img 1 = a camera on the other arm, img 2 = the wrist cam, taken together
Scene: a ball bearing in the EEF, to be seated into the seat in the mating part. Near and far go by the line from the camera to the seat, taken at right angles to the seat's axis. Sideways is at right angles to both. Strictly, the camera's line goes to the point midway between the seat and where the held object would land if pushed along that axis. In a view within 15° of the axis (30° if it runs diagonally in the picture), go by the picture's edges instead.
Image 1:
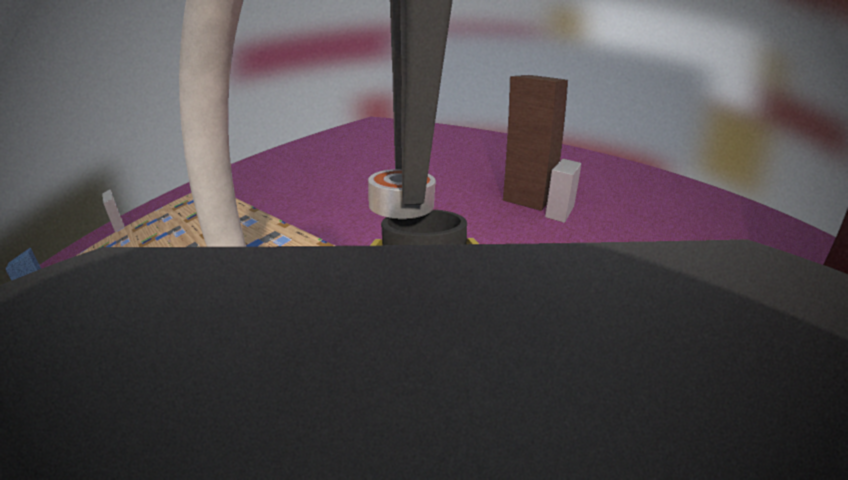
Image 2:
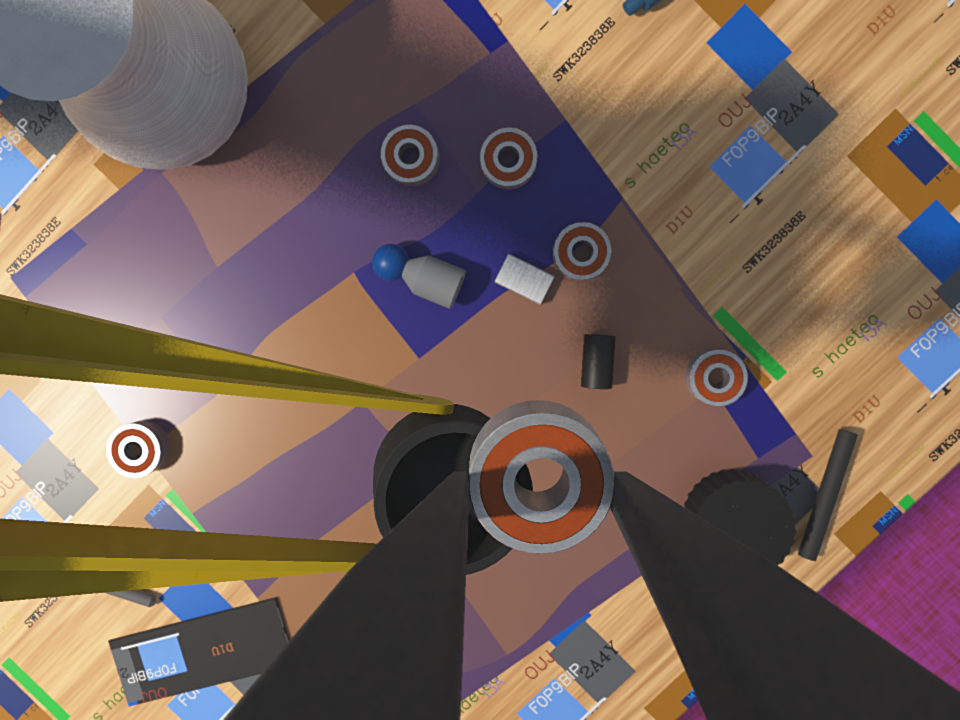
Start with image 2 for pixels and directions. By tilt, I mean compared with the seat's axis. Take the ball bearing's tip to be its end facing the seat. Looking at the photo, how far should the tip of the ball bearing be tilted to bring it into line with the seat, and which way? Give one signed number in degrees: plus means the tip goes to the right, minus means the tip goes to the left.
-8°
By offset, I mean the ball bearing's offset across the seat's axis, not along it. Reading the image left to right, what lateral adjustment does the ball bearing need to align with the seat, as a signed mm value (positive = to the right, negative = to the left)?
-21 mm
